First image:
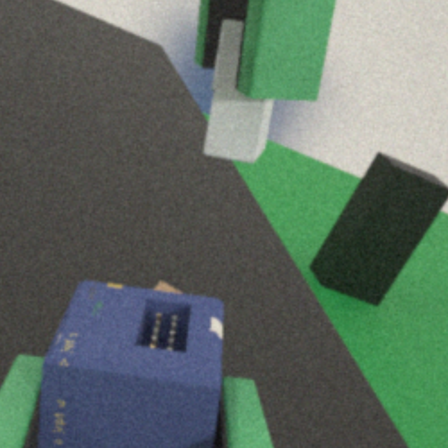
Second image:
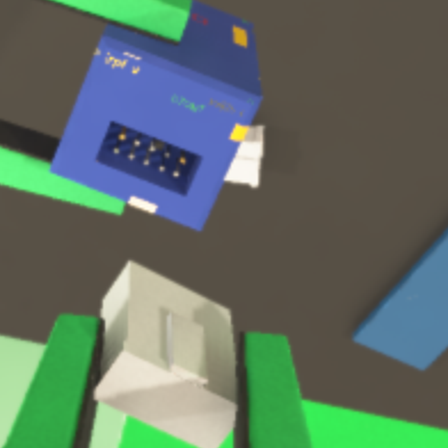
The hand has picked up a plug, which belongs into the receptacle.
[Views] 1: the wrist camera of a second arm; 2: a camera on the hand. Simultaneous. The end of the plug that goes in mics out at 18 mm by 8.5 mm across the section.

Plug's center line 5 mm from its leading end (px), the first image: (240, 124)

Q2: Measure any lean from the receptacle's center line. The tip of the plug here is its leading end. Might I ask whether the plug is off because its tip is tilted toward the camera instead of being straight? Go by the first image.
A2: Yes

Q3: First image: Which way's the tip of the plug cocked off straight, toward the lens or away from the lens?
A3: Toward
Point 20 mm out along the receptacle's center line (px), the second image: (140, 206)
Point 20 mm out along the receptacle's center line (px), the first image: (176, 220)
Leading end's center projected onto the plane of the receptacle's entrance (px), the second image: (175, 216)
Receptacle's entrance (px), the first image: (164, 323)
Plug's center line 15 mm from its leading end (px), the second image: (168, 367)
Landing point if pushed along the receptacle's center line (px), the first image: (215, 308)
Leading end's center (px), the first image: (235, 152)
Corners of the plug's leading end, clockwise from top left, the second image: (129, 259), (229, 308), (201, 346), (102, 299)
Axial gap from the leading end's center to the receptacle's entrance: 30.9 mm

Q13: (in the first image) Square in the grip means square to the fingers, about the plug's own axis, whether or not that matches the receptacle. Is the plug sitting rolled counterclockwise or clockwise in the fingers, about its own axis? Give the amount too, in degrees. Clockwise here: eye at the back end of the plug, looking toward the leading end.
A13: Clockwise, 27°
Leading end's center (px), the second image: (166, 304)

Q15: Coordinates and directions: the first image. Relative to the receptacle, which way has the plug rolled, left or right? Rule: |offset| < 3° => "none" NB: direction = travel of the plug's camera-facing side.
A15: Left
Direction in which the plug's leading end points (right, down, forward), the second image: [0.01, -0.38, 0.92]
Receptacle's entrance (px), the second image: (148, 159)

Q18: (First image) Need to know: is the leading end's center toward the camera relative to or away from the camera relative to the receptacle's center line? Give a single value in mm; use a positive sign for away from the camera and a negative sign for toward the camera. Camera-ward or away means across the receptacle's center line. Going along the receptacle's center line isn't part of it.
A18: +8.8

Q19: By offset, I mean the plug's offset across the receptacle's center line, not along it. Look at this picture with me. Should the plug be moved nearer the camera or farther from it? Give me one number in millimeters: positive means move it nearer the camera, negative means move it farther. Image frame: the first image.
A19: +8.8 mm

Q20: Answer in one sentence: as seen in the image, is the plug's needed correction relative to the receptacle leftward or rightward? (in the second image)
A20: Its needed correction is leftward.
